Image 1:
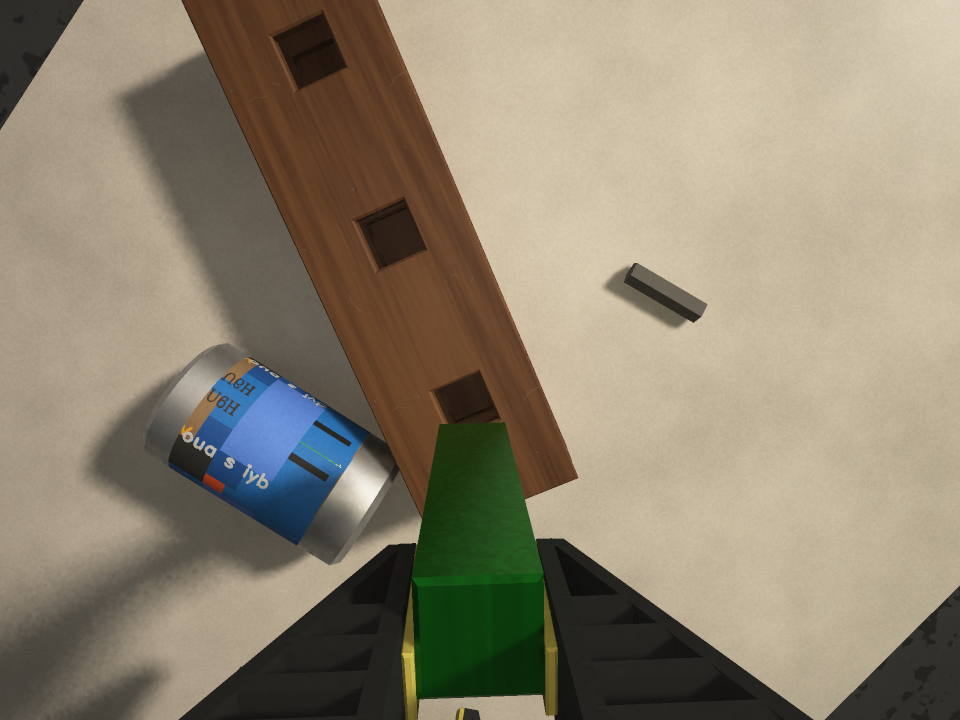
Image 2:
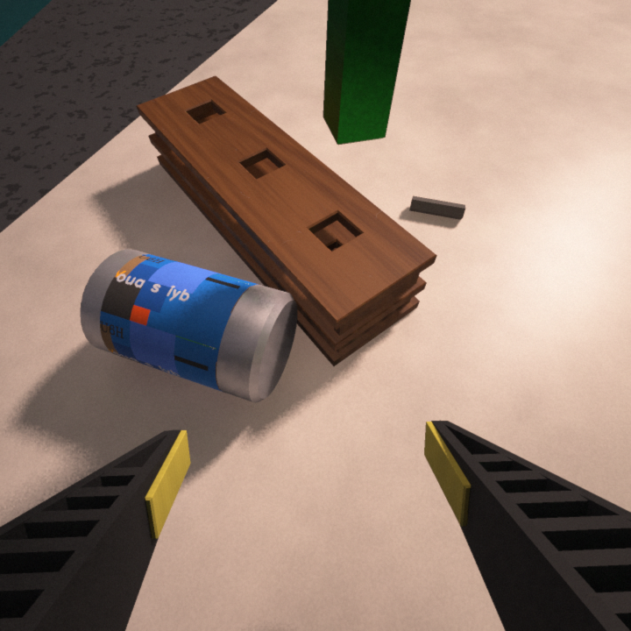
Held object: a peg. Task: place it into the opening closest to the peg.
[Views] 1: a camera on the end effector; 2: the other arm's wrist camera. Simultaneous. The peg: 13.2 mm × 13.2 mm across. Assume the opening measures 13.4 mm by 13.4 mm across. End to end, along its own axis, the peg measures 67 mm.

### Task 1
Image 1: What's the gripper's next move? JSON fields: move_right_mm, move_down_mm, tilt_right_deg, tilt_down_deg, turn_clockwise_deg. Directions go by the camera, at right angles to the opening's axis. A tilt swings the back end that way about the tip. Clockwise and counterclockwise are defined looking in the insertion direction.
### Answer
{"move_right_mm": -3.6, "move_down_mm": -1.4, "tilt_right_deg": -3, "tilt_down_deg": 1, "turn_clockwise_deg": -22}
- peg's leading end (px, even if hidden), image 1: (473, 454)
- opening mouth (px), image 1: (464, 405)
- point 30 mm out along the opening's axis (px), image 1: (457, 436)
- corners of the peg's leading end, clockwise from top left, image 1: (442, 426), (501, 424), (503, 481), (444, 483)
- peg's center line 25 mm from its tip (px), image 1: (474, 496)
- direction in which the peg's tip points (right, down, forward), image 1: [-0.02, -0.13, 0.99]
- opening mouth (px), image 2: (334, 230)
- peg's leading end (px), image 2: (353, 129)
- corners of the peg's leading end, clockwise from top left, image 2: (325, 120), (366, 114), (381, 138), (338, 144)
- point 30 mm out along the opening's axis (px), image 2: (337, 155)
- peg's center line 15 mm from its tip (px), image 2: (359, 68)
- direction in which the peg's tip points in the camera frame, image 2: [-0.01, 0.56, 0.83]
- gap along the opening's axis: 38 mm
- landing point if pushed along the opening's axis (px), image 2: (345, 231)
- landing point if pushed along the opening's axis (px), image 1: (478, 410)
